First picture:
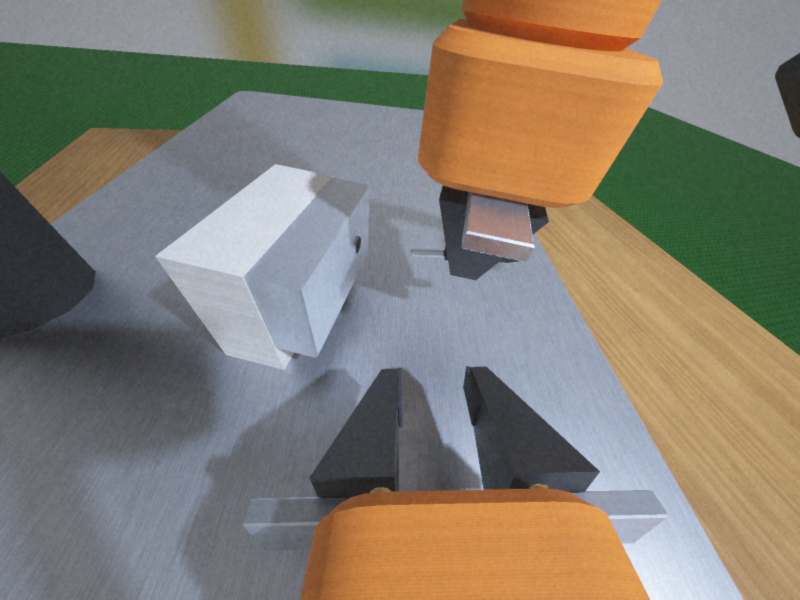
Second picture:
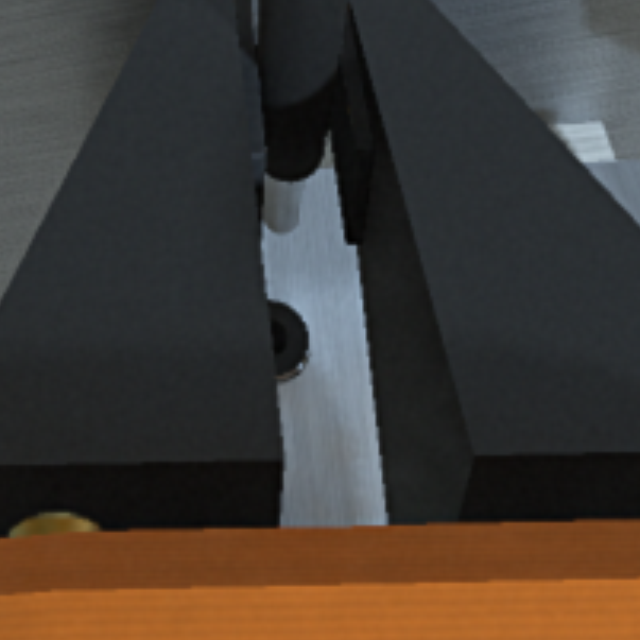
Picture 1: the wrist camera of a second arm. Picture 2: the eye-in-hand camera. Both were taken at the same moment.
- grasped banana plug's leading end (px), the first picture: (411, 252)
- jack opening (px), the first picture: (358, 245)
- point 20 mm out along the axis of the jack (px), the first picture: (393, 252)
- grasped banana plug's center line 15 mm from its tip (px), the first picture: (439, 253)
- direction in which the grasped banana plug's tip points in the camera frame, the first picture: [-0.97, -0.07, 0.21]
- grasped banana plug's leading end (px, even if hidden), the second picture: (280, 217)
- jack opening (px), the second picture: (270, 337)
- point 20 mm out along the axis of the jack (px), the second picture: (275, 243)
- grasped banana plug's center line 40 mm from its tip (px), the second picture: (299, 33)
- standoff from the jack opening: 29.5 mm
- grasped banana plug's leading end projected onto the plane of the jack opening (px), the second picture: (272, 361)
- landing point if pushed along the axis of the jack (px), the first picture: (358, 240)
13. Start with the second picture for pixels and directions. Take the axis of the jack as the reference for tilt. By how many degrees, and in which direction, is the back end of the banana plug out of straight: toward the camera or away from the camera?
12°, toward the camera
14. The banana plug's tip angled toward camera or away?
away
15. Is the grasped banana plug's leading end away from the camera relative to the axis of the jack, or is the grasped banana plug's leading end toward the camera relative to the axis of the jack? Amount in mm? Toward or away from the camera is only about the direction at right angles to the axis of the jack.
toward, 2.9 mm
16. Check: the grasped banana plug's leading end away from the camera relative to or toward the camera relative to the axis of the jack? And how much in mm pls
toward, 2.9 mm
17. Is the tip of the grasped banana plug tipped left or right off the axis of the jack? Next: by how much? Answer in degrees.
left, 1°
